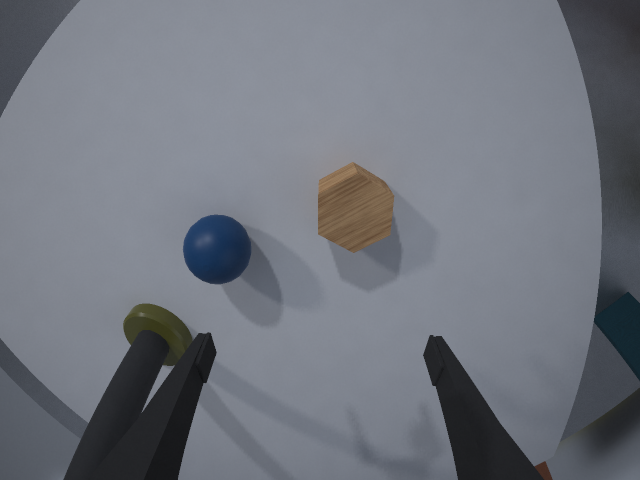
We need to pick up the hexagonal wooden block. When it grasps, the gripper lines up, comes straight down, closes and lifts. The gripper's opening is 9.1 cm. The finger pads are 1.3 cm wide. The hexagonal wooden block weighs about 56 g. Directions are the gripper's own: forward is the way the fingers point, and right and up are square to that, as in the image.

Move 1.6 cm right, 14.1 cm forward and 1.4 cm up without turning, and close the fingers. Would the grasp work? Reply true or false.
true

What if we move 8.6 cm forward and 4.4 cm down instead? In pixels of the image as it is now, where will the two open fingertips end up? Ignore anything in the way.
[258, 300] and [382, 301]

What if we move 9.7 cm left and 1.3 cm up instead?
[51, 299] and [195, 319]

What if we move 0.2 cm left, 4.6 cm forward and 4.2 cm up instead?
[223, 210] and [412, 212]
